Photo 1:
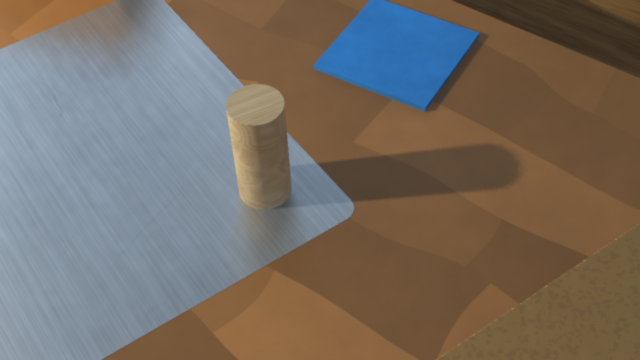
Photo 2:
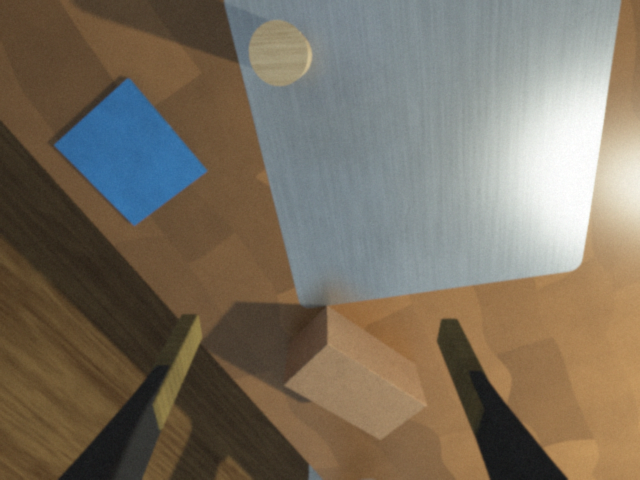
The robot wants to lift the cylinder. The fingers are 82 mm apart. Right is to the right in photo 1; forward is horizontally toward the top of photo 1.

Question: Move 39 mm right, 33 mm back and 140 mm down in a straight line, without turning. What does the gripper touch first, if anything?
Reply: Nothing
